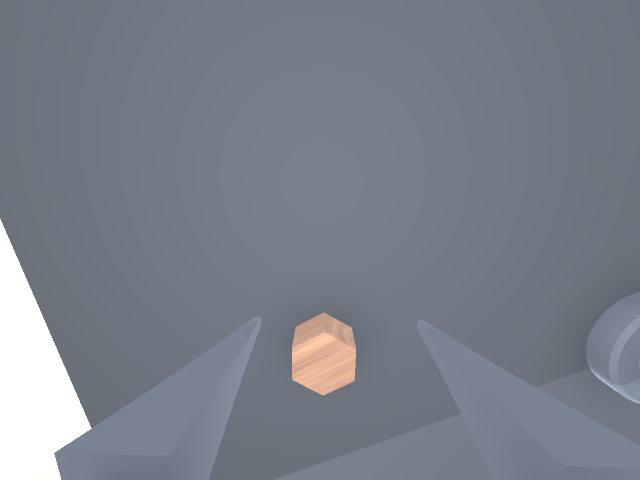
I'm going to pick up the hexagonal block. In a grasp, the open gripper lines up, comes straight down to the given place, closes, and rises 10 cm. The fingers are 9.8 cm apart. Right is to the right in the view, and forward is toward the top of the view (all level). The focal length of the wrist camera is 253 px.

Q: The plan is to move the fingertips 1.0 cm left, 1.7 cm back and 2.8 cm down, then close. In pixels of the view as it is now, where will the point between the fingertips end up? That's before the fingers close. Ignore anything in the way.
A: (322, 323)

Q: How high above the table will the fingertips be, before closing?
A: 1.1 cm

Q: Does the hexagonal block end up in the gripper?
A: No.

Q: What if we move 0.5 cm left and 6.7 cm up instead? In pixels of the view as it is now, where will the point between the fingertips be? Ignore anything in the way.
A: (337, 420)

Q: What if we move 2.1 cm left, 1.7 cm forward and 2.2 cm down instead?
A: (307, 283)

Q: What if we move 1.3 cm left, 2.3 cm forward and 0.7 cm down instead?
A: (318, 282)

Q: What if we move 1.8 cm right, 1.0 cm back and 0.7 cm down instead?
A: (364, 331)

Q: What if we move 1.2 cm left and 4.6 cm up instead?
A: (319, 376)
